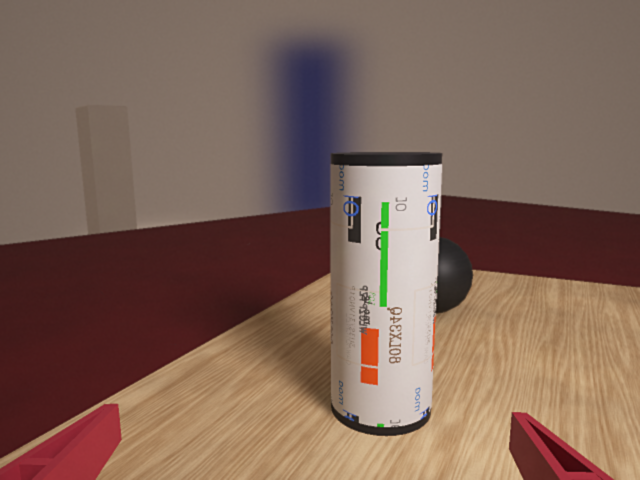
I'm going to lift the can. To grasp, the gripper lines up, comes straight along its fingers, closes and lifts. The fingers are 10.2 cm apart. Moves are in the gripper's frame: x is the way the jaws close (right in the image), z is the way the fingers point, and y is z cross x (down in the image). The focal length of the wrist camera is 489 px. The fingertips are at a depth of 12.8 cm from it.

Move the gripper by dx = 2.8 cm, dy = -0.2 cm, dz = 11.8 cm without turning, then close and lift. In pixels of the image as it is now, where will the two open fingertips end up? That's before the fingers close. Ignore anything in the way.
(280, 285) and (488, 287)

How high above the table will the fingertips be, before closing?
6.9 cm

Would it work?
Yes
